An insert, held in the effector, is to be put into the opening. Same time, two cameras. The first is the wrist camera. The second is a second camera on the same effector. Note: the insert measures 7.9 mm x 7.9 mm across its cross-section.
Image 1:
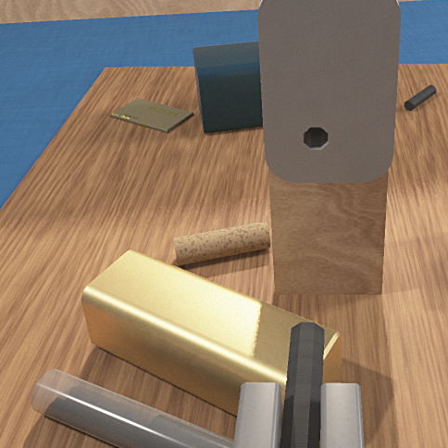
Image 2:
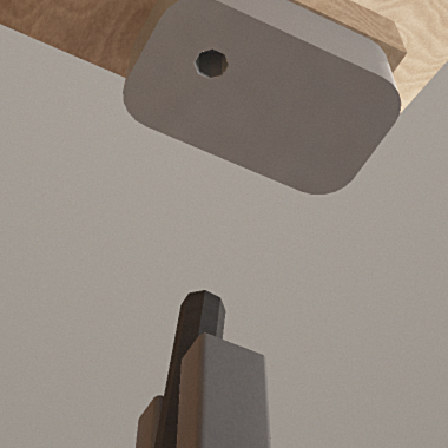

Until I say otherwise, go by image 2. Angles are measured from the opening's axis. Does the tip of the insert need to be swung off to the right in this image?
No.

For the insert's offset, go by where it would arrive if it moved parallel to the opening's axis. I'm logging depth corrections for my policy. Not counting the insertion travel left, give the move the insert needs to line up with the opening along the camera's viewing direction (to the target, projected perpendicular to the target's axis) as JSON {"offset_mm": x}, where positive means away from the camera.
{"offset_mm": 1}

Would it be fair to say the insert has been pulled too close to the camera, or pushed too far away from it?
pulled

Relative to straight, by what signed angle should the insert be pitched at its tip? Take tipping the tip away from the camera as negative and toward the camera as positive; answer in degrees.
+5.1°
